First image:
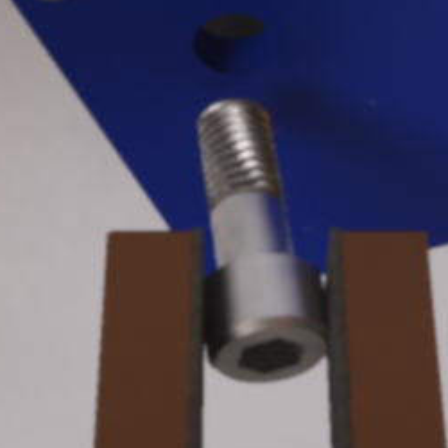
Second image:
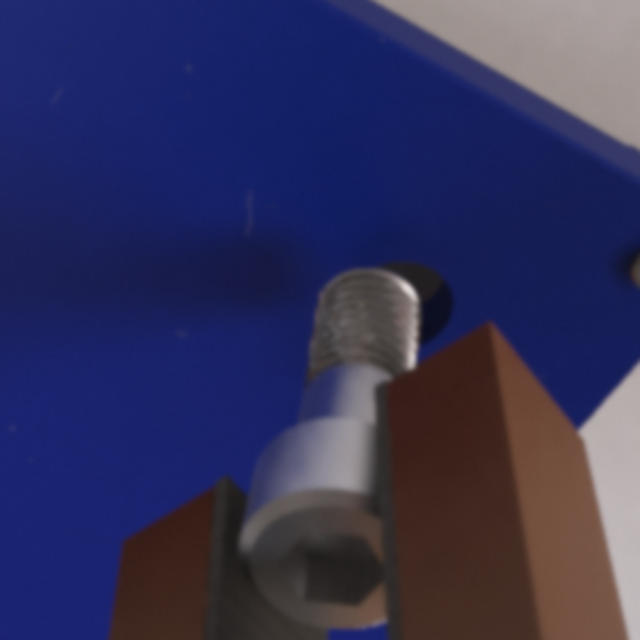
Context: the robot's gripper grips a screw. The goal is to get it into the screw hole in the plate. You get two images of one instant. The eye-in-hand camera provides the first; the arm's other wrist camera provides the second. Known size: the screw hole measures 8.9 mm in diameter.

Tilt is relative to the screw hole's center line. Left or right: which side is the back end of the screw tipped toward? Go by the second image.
Left
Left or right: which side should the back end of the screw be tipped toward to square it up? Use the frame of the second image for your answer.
Right
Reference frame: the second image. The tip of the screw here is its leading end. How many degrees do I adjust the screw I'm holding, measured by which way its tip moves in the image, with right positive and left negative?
-8.9°
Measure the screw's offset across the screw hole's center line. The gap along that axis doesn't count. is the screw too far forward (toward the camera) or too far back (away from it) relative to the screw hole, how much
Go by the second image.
too far forward, 5 mm
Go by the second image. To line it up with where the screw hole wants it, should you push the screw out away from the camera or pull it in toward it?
Push out
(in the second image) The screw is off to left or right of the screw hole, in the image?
Left
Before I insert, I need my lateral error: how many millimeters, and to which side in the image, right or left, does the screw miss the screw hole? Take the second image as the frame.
2 mm, left
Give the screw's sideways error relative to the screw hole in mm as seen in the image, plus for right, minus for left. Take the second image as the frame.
-2 mm
